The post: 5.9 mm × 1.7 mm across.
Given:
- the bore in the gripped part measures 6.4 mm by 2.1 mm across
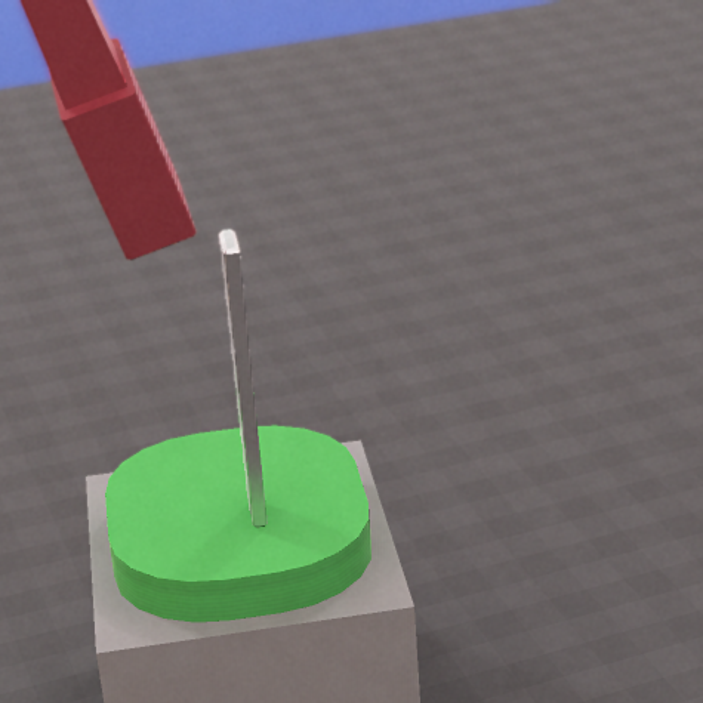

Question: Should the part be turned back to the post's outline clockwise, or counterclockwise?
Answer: clockwise

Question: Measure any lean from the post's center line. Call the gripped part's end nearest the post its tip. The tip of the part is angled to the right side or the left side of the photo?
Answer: It is angled to the right side.

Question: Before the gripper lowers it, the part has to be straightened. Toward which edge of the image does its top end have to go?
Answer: Right

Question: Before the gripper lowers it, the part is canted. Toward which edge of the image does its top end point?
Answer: Left

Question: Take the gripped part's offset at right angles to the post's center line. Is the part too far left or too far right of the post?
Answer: left

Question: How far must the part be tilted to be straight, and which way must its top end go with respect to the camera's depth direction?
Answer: 12.5 degrees, top end away from the camera
